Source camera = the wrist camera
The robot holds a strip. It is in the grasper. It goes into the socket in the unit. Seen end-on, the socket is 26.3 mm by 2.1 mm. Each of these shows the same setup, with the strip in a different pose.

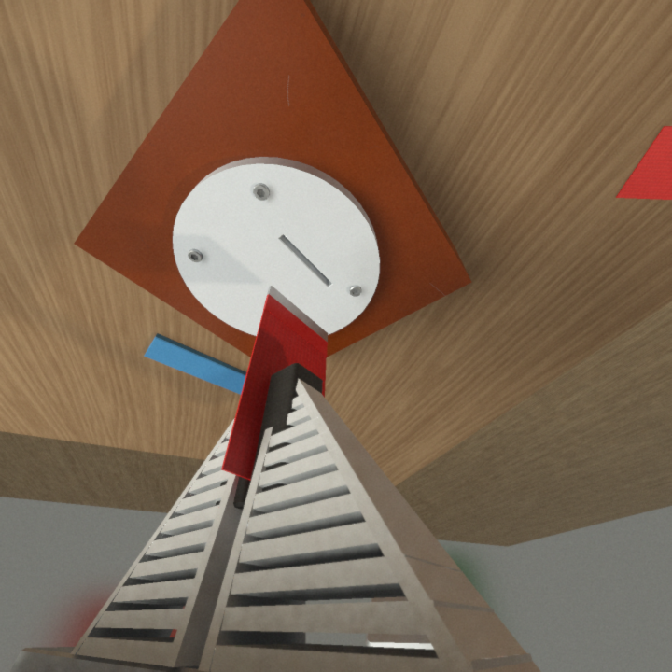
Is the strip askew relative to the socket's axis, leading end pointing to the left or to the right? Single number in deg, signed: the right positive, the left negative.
0.0
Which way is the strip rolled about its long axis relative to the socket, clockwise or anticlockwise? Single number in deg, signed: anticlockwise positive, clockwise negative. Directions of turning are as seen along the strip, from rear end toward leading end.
0.0
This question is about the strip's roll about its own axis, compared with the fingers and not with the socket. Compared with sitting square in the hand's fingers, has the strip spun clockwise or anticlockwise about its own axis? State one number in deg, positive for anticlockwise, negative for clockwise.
0.0
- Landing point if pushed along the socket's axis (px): [307, 262]
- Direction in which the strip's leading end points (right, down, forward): [0.01, -0.72, 0.69]

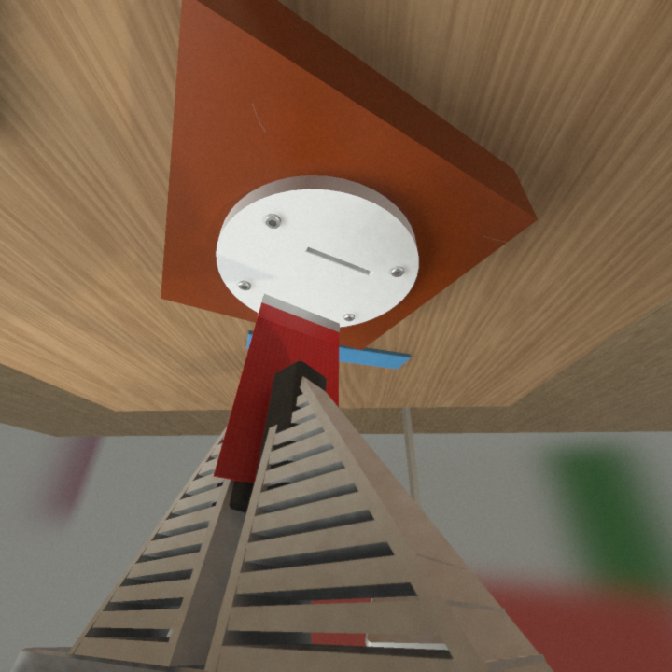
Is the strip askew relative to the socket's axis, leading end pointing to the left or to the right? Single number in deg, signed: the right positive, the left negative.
1.3
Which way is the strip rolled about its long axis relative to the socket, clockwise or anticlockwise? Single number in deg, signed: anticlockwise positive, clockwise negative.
0.2
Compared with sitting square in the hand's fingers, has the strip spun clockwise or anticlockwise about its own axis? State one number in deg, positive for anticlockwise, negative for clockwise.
22.8
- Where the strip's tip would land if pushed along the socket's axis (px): [307, 249]
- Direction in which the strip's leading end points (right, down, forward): [0.01, -0.72, 0.69]

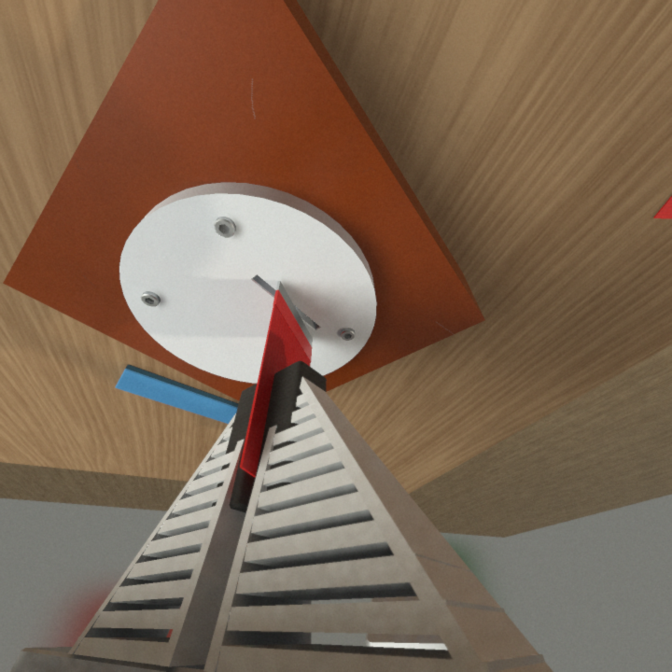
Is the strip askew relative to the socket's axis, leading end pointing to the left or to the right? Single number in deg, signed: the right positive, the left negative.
0.1
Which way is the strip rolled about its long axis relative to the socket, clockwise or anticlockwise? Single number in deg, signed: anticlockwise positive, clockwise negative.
-20.9
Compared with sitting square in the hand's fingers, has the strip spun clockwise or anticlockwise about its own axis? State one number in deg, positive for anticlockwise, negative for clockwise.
-20.9
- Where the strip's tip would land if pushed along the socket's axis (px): [296, 311]
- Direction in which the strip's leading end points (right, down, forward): [0.00, -0.73, 0.69]

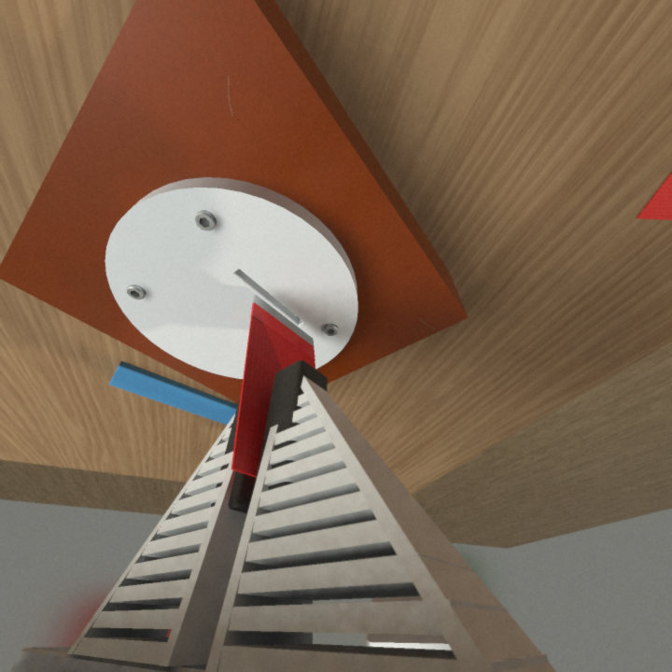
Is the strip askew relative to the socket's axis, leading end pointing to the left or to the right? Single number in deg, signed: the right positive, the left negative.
-6.2
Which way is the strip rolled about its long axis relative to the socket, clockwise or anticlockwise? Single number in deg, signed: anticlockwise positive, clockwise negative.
0.0
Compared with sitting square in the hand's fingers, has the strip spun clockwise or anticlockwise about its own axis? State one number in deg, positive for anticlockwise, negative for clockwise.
-0.1
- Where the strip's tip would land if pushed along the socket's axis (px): [286, 312]
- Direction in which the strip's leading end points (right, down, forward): [-0.12, -0.67, 0.73]

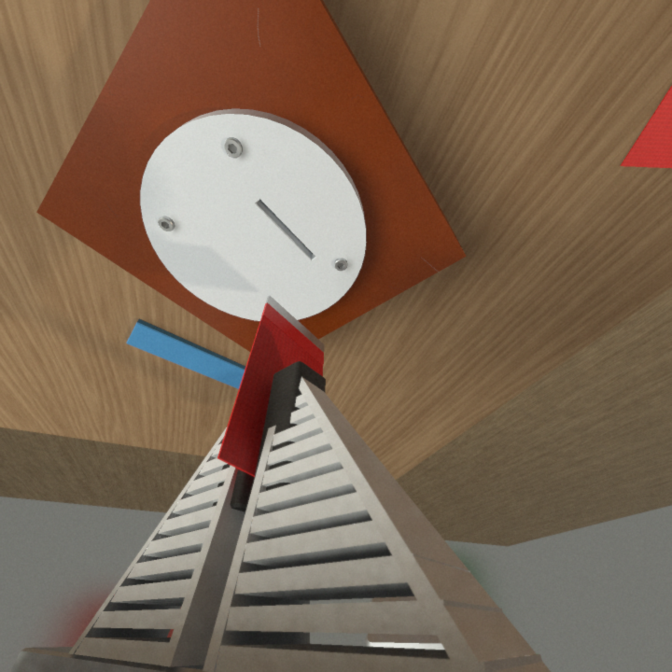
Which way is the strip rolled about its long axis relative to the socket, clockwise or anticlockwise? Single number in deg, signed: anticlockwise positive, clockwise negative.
0.0
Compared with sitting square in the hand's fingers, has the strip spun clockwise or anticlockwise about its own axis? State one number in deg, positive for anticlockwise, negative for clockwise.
0.2
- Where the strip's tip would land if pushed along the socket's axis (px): [304, 271]
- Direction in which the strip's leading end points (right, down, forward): [-0.01, -0.63, 0.78]

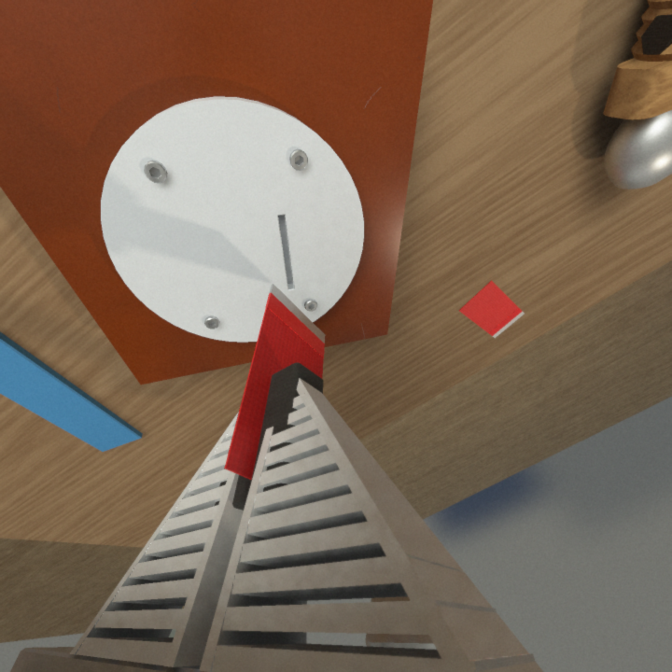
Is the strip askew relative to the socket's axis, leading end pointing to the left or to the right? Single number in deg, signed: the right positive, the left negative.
16.6
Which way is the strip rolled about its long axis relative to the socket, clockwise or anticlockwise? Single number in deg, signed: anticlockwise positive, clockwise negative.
34.1
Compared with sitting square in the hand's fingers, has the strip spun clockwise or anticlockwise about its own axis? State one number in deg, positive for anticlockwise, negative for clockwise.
-4.6
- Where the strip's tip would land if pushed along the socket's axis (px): [290, 281]
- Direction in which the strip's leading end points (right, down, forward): [0.01, -0.72, 0.69]

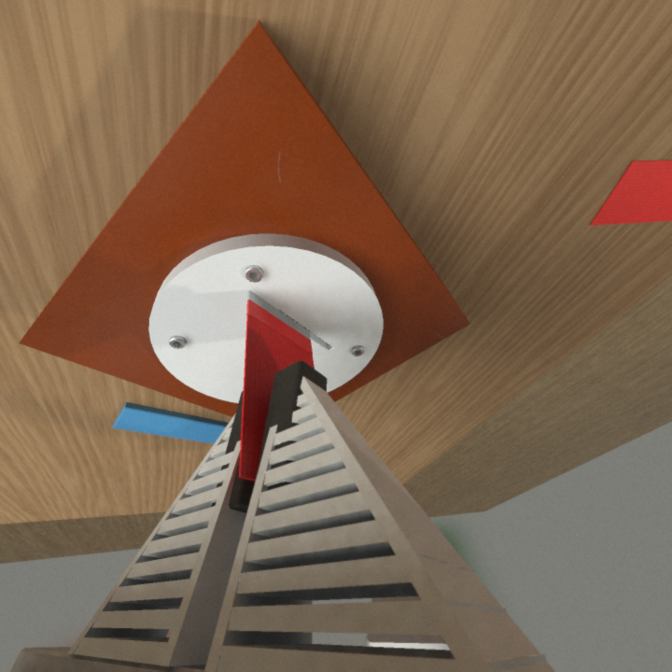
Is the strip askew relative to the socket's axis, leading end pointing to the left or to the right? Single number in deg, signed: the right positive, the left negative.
0.1
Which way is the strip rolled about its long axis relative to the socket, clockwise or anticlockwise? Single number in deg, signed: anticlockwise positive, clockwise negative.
0.0
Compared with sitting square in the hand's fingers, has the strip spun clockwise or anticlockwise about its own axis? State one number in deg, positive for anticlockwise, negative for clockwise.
-0.4
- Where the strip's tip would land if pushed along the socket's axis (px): [281, 312]
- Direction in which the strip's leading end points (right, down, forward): [-0.16, -0.72, 0.68]
